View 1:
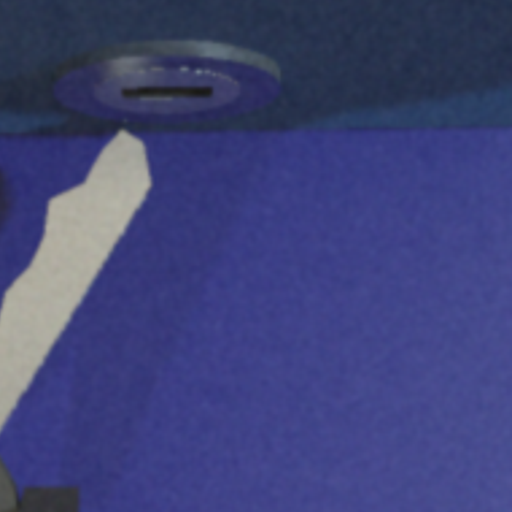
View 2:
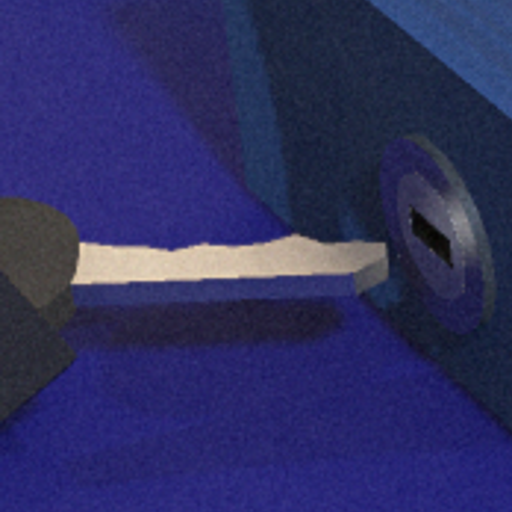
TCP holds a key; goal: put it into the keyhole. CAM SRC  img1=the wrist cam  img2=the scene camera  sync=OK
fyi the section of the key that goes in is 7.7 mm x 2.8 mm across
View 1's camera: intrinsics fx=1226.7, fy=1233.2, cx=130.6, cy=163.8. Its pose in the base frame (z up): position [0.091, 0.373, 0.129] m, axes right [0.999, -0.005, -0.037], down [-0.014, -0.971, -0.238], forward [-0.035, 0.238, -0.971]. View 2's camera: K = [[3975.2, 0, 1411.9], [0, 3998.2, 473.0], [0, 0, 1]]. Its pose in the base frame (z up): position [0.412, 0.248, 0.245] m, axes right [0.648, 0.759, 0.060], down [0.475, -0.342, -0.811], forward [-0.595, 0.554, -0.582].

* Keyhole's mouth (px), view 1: [166, 92]
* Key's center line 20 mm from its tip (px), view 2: [187, 268]
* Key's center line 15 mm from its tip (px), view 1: [47, 274]

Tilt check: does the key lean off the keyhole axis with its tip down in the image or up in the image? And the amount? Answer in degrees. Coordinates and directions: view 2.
17 degrees down

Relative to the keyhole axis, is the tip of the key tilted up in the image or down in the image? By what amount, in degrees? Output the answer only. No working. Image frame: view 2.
17 degrees down
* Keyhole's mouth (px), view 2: [431, 236]

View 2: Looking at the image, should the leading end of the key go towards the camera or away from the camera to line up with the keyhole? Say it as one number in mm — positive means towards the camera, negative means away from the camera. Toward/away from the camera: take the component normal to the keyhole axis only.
5

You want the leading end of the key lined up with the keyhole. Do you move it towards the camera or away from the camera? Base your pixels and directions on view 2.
Towards
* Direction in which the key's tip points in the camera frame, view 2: [0.99, -0.05, 0.15]
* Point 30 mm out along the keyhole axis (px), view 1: [170, 423]
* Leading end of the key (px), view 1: [132, 139]
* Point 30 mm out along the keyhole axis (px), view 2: [160, 330]

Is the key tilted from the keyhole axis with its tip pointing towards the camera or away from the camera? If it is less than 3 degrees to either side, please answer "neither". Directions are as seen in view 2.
Towards
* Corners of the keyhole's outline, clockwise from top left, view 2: [409, 203], [450, 240], [453, 269], [412, 233]
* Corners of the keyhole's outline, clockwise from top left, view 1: [120, 87], [212, 85], [211, 97], [122, 98]
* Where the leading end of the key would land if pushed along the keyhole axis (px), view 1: [132, 103]
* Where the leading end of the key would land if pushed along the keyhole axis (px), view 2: [417, 249]
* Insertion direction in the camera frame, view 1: [0.00, -0.97, 0.24]
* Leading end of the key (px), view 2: [386, 260]
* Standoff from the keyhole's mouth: 4 mm

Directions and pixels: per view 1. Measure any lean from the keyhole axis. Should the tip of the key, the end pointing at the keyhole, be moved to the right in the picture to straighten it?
No

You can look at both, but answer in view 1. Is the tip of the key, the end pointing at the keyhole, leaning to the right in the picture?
Yes

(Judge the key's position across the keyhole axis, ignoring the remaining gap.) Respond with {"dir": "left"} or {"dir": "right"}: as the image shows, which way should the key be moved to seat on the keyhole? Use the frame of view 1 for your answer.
{"dir": "right"}

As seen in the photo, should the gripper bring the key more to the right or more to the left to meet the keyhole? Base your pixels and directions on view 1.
It should bring it more to the right.
